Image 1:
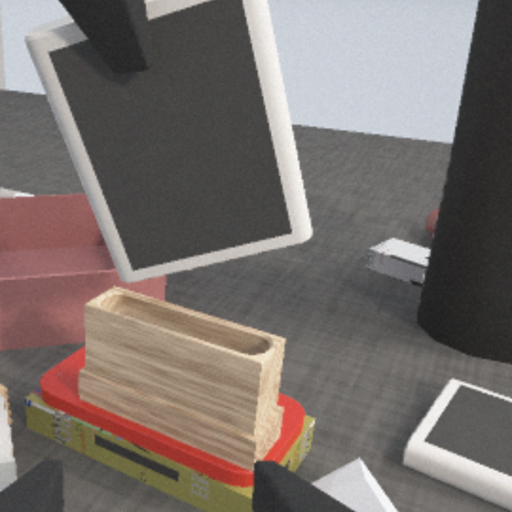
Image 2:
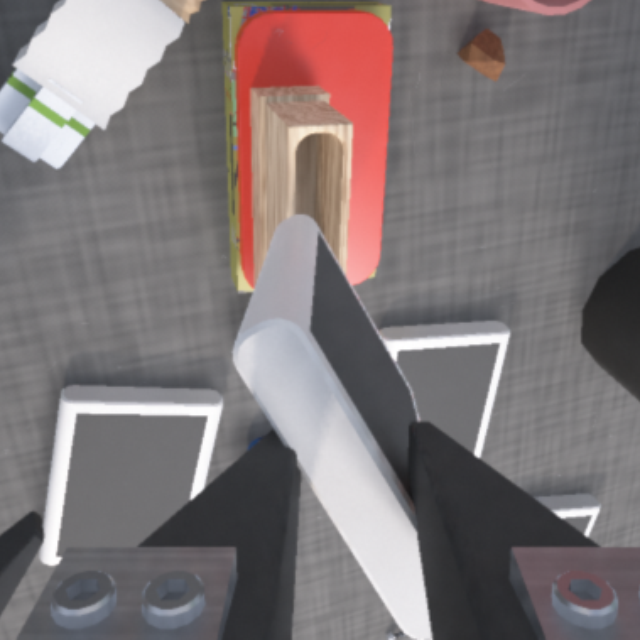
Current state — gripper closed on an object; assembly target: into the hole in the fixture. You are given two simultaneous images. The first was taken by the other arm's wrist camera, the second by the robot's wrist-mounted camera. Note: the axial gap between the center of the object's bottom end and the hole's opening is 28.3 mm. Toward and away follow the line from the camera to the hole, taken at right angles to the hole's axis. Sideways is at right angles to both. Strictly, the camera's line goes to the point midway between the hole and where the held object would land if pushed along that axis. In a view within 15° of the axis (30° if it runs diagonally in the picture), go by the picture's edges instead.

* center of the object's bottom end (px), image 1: [213, 254]
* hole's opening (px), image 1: [180, 320]
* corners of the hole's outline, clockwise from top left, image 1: [93, 303], [116, 289], [275, 338], [258, 357]
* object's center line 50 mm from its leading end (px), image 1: [171, 115]
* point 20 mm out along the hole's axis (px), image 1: [183, 269]
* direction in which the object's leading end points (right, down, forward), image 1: [0.31, 0.78, 0.55]
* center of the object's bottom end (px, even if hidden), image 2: [345, 317]
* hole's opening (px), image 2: [318, 239]
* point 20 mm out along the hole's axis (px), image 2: [338, 267]
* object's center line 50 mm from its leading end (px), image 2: [350, 398]
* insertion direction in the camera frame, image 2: [-0.30, -0.40, 0.87]
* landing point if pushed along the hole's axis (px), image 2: [316, 272]
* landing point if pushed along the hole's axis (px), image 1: [208, 329]
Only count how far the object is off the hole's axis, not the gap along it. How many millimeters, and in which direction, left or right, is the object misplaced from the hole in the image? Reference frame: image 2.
6 mm, left
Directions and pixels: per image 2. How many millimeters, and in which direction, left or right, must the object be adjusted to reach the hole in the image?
6 mm, right
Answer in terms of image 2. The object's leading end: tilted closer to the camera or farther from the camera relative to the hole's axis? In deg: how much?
farther, 19°
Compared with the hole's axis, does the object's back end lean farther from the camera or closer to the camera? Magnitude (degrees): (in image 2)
closer, 19°
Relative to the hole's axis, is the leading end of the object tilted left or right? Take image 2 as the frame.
right
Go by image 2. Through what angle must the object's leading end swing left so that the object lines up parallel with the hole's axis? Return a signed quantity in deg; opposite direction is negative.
9
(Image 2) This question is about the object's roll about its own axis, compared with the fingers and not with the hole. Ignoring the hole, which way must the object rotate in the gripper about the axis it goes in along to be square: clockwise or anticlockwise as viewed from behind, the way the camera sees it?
clockwise
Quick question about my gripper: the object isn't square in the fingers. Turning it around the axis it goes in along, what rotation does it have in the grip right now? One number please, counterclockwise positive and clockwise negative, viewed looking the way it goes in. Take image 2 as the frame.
29°
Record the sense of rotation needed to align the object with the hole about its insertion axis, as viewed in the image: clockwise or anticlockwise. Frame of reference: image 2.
clockwise
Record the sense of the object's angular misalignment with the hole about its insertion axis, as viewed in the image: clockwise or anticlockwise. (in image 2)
anticlockwise
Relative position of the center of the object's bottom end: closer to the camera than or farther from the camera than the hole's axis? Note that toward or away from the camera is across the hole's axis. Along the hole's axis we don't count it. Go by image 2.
farther
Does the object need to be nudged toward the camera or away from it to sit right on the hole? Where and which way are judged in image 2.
Toward it
